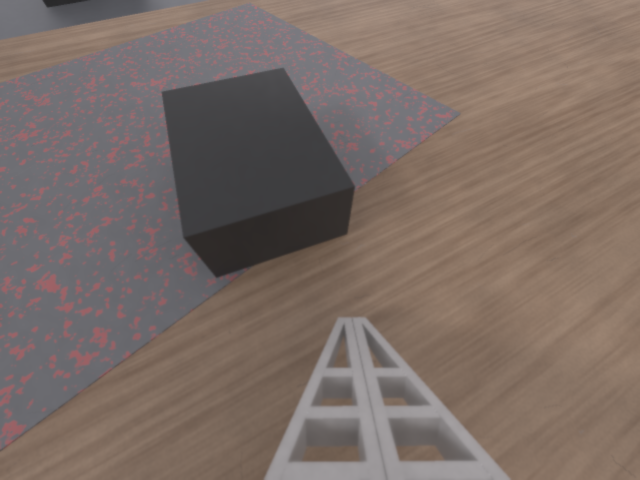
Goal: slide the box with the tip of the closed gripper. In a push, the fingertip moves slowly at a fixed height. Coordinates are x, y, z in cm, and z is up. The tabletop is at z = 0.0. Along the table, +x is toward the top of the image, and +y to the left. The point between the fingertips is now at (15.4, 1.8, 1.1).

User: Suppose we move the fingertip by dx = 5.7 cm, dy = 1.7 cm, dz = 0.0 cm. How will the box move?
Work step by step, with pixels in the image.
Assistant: The push goes from (351, 323) to (304, 184).
In the image, it goes mostly up.
The center of mass is at (253, 162). Projected to the push's height, it's at (255, 168).
The push's line passes right of the center of mass.
Pushing up, right of the center of mass, turns it counterclockwise.
Answer: It slides, and turns counterclockwise by about 15° (seen from above).

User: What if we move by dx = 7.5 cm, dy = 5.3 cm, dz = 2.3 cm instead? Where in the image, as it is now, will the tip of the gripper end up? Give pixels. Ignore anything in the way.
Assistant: (205, 106)

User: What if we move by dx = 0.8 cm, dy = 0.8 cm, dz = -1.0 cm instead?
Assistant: (325, 306)

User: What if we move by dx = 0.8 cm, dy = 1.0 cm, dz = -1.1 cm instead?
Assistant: (320, 308)

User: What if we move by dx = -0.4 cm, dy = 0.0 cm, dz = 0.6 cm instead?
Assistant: (354, 330)
